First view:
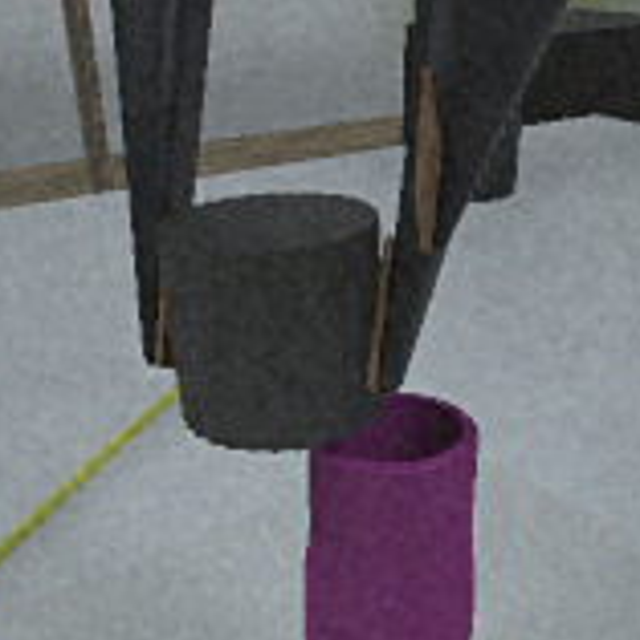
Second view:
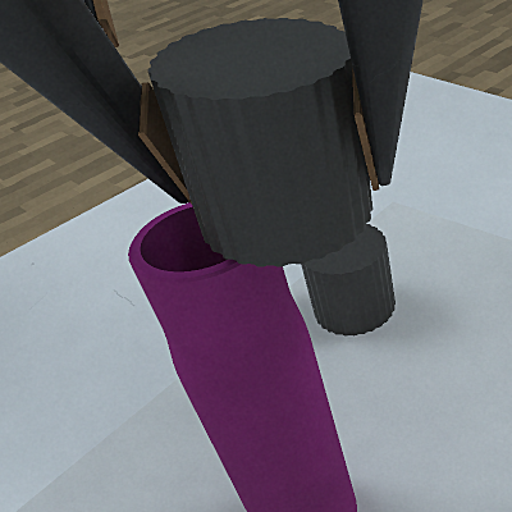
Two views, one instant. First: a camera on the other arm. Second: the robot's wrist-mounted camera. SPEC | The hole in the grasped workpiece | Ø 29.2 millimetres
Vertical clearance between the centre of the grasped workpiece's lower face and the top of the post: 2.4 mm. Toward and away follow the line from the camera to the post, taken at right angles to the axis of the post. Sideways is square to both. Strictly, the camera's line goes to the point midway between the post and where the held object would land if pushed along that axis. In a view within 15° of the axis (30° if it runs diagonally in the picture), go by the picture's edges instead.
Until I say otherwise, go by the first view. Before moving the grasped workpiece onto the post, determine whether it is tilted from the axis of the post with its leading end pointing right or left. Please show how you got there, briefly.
Leading end at [283, 404]
30 mm back along its center line: [267, 224]
If it were straight, that would be at [275, 225]
The difference has a component of 7.6 px left
At about 6.66 px/mm, that's 7.6 / 6.66 = 1.1 mm
Its rear end leans asin(1.1 / 30) = 2° that way, so its leading end points right
=> right
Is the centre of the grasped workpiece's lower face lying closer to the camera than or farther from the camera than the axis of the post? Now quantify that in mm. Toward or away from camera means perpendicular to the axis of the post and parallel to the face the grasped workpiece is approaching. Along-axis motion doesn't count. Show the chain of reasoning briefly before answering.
The first view: leading end at [283, 404], post at [392, 427]
The second view: leading end at [287, 214], post at [199, 235]
Let g be the gap along the axis, d the offset away from the first view's camera, and s the offset to the right in the first view
s ≈ -18.0 mm
In the first view it looks 3.5 mm out along the axis: 0.89 g + 0.46 d + 0.03 s = 3.5
In the second view it looks -1.2 mm out along the axis: 0.86 g - 0.51 d + 0.06 s = -1.2
Solving: g = 2.4 mm, d = 4.2 mm
=> farther, 4.2 mm
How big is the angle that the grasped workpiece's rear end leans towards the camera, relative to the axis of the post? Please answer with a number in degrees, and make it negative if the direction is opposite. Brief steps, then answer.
If it were straight, the grasped workpiece would be seen about 64° from end-on
It's seen about 65° from end-on
Its rear end leans 65 - 64 = 1° farther from the camera, so its leading end points closer to the camera
=> -1
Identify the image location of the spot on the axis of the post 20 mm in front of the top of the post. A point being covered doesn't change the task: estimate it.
[395, 311]
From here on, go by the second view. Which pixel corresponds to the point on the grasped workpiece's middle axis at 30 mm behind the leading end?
[253, 59]
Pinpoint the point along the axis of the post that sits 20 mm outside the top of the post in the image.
[163, 142]
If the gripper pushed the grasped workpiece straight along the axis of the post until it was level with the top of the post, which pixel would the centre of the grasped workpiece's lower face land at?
[290, 224]
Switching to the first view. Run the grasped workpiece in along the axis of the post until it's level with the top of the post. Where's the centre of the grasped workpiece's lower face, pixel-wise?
[283, 417]
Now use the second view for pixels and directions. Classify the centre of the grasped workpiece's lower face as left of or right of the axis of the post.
right
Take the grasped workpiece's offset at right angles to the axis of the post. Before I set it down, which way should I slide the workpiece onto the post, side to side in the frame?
Left
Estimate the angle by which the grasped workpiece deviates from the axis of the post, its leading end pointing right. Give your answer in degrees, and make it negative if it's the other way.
-2
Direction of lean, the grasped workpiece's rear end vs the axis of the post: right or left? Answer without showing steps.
right
